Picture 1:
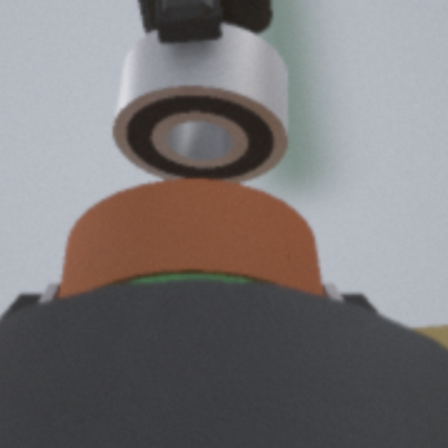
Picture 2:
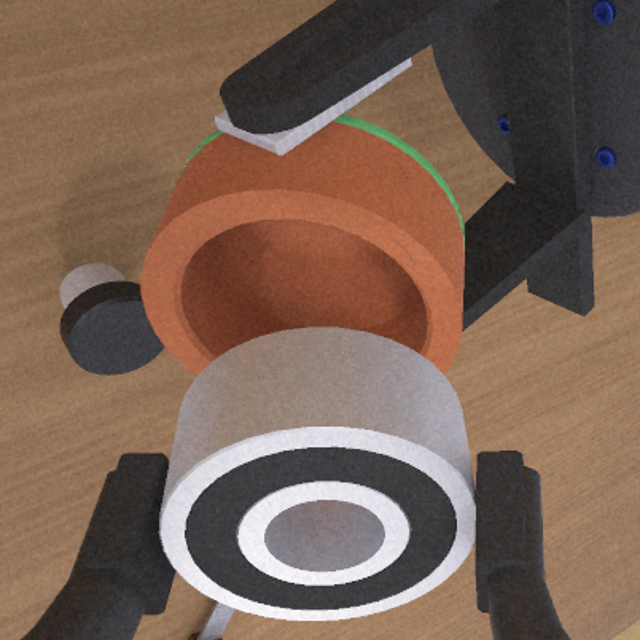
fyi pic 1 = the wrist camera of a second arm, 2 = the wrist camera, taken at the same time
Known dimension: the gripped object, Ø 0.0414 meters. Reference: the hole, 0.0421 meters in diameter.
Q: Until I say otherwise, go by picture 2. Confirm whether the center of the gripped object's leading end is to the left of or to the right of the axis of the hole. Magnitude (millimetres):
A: 6 mm right
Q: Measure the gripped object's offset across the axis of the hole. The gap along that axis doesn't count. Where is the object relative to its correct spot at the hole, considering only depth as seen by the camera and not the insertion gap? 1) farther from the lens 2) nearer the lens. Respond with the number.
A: 2
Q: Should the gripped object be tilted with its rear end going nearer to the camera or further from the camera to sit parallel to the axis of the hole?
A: Further
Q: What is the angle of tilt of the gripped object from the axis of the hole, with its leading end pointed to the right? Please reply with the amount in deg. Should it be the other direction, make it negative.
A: -6
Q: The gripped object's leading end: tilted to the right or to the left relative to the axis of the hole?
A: Left
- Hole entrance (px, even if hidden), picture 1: [191, 258]
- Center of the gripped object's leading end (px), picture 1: [199, 141]
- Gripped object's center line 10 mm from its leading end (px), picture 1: [202, 107]
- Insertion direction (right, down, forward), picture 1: [0.00, 0.75, -0.66]
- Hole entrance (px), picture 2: [305, 321]
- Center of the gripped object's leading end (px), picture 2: [326, 436]
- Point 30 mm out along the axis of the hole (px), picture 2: [276, 462]
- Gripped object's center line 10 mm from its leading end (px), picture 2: [325, 487]
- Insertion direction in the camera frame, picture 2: [0.00, -0.77, 0.64]
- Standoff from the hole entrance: 27 mm
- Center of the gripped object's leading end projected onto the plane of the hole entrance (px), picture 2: [347, 309]
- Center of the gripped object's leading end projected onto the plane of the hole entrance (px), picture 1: [201, 237]
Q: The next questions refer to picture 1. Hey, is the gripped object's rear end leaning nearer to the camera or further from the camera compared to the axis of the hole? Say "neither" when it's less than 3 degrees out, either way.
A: Nearer
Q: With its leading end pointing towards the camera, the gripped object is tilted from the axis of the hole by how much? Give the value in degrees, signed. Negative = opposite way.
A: -9
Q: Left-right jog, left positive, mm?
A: 2 mm
